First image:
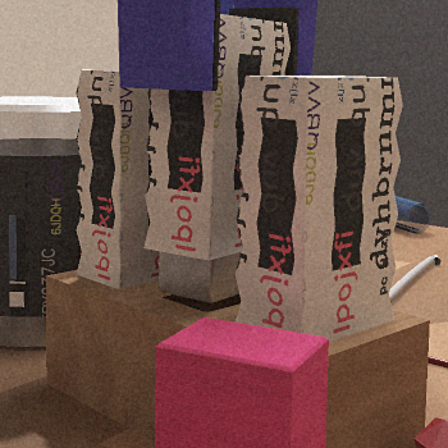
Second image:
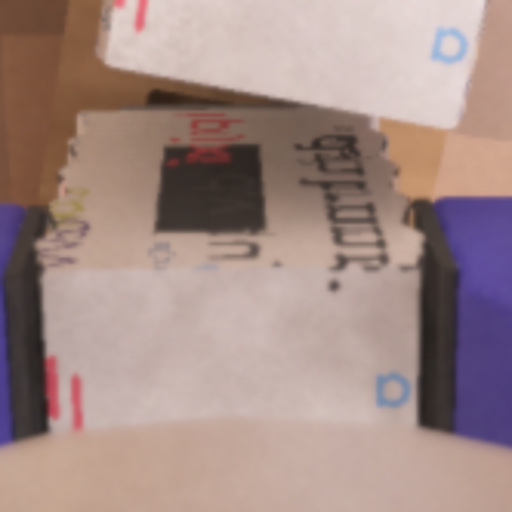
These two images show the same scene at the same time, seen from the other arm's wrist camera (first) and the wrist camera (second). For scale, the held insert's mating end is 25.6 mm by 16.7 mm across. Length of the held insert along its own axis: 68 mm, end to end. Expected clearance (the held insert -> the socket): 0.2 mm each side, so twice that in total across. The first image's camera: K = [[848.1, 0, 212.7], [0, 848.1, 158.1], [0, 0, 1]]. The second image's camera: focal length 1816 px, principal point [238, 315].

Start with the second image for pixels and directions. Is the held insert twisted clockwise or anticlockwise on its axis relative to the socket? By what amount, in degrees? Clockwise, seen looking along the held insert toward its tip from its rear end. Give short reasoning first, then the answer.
Across its tip, its midline runs from [126, 172] to [331, 168]
Matched to the socket, that would run from [127, 152] to [329, 188]
So it's rolled about 11° anticlockwise
Answer: 11 degrees anticlockwise
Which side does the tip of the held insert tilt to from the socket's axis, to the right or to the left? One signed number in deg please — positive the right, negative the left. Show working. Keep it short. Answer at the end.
Tip at [228, 170]
50 mm back along its center line: [231, 304]
If it were straight, that would be at [216, 303]
The difference has a component of 14.3 px to the right
At about 10.78 px/mm, that's 14.3 / 10.78 = 1.3 mm
Its rear end leans asin(1.3 / 50) = 1° that way, so its tip points to the left
Answer: -1
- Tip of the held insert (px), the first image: [214, 288]
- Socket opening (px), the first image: [221, 295]
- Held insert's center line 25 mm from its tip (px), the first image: [217, 190]
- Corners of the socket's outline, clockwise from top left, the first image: [160, 297], [234, 280], [281, 293], [206, 312]
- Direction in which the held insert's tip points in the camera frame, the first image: [-0.03, 0.99, 0.10]
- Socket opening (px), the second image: [243, 175]
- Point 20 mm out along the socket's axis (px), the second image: [240, 221]
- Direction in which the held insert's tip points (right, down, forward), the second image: [-0.01, -0.33, 0.95]
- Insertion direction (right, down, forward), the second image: [0.02, -0.32, 0.95]
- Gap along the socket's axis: 2.0 mm
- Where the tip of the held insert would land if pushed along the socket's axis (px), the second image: [229, 166]
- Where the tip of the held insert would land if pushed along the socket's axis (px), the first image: [214, 295]
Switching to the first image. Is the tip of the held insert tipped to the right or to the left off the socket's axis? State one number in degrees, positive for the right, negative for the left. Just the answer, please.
-1
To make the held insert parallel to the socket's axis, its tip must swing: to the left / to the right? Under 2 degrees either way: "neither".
neither
